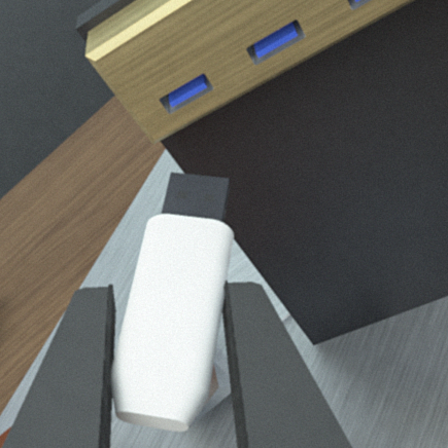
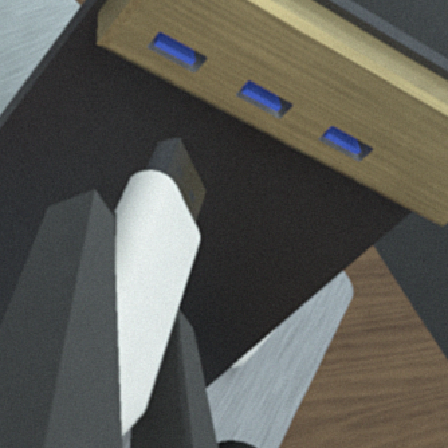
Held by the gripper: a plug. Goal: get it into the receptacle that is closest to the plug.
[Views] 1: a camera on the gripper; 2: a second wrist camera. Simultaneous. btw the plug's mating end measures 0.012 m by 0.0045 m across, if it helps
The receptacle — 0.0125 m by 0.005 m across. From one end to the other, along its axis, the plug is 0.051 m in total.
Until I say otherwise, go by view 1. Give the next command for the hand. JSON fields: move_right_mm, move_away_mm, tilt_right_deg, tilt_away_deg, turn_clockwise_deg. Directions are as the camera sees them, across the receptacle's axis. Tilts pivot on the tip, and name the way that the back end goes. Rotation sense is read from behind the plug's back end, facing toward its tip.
{"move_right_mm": -1.1, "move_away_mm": -1.5, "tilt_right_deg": 13, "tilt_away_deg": -12, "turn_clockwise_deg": -30}
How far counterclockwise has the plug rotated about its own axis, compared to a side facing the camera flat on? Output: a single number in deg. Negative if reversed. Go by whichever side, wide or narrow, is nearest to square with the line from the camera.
+7
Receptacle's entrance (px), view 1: [186, 94]
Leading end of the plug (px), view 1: [200, 181]
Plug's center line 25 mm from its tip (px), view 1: [179, 285]
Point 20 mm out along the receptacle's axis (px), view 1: [190, 142]
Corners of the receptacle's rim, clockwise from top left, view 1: [158, 99], [204, 72], [214, 89], [169, 114]
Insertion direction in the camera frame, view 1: [-0.01, -0.72, 0.69]
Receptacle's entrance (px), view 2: [177, 52]
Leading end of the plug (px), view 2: [182, 166]
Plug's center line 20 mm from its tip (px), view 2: [152, 242]
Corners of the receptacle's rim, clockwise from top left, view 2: [159, 30], [208, 57], [194, 73], [146, 47]
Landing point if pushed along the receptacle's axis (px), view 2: [173, 59]
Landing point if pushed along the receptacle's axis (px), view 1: [191, 99]
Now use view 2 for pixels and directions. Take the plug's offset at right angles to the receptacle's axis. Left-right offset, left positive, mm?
0.9 mm
